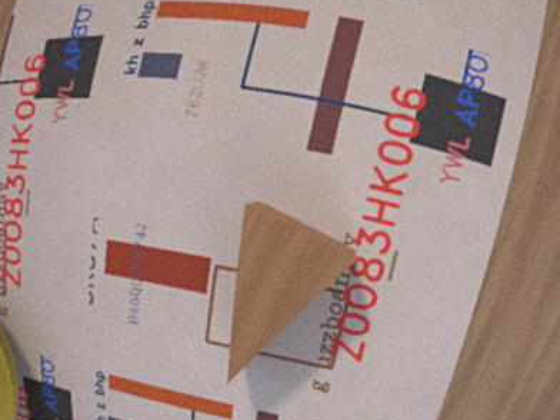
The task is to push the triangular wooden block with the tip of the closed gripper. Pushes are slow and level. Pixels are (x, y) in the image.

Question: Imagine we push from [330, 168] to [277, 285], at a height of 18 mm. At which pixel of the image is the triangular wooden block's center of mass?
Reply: [278, 278]

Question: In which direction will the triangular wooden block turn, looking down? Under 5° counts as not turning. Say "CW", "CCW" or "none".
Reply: none
